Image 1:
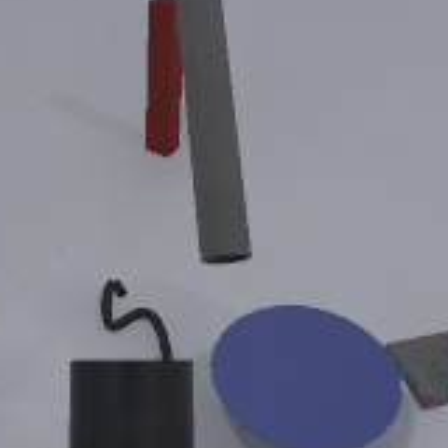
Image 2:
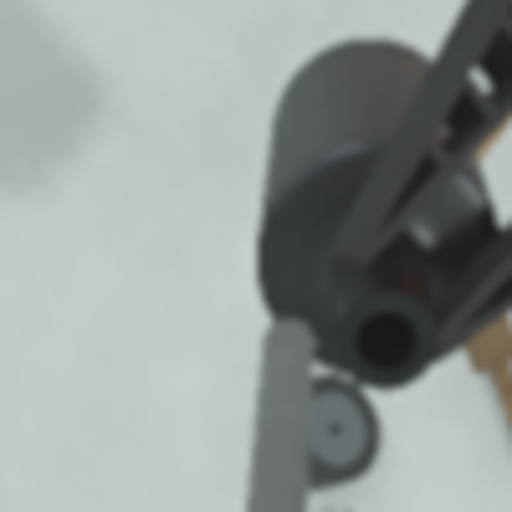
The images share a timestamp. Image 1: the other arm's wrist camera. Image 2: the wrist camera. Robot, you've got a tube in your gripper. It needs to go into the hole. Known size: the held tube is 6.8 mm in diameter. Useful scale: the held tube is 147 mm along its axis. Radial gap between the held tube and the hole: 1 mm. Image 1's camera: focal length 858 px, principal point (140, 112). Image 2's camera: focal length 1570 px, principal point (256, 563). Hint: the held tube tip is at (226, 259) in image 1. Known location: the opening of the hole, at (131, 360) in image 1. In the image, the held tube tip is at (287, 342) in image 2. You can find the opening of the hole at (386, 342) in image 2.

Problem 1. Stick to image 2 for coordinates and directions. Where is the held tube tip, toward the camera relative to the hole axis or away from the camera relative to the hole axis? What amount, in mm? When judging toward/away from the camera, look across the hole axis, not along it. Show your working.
Image 2: tip at (287, 342), hole at (386, 342)
Image 1: tip at (226, 259), hole at (131, 360)
Let g be the gap along the axis, d the offset away from image 2's camera, and s the offset to the right in image 2
s ≈ -13.3 mm
In image 2 it looks -1.2 mm out along the axis: 0.36 g + 0.93 d + 0.08 s = -1.2
In image 1 it looks 12.7 mm out along the axis: 1.0 g - 0.01 d + 0.01 s = 12.7
Solving: g = 12.8 mm, d = -5.1 mm
Final answer: toward, 5.1 mm
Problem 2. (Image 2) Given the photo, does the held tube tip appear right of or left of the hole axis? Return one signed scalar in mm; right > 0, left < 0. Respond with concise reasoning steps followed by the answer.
Tip at (287, 342), hole at (386, 342)
Gap along the axis ≈ 12.8 mm
Pushed straight in, it lands at (289, 309)
Its miss has a component of 95.8 px left
Scale that way ≈ 7.22 px/mm
Offset = 95.8 / 7.22 = 13.3 mm
Final answer: -13.3
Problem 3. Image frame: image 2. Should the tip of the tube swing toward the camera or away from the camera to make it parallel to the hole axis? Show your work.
Tip at (287, 342)
30 mm back along its center line: (280, 457)
If it were straight, that would be at (281, 436)
The difference has a component of 21.1 px away from the camera
At about 7.94 px/mm, that's 21.1 / 7.94 = 2.7 mm
Its tail end leans asin(2.7 / 30) = 5° that way, so its tip points toward the camera
Final answer: away
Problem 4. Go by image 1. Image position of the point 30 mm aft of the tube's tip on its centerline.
(204, 52)
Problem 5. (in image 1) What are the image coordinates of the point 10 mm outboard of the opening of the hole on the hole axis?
(130, 276)
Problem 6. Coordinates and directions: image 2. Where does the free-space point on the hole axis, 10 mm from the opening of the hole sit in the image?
(388, 368)
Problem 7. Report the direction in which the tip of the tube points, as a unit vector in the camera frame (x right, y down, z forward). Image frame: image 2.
[0.05, -0.56, 0.83]
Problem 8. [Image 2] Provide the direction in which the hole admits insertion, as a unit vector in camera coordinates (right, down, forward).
[0.04, -0.48, 0.88]
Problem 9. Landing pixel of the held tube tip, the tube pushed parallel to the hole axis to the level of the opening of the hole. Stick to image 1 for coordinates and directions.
(229, 359)
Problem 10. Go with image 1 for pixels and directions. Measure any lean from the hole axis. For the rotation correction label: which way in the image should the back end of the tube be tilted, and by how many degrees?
Right, 4°
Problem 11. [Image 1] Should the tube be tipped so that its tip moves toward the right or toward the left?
Its tip should move toward the left.
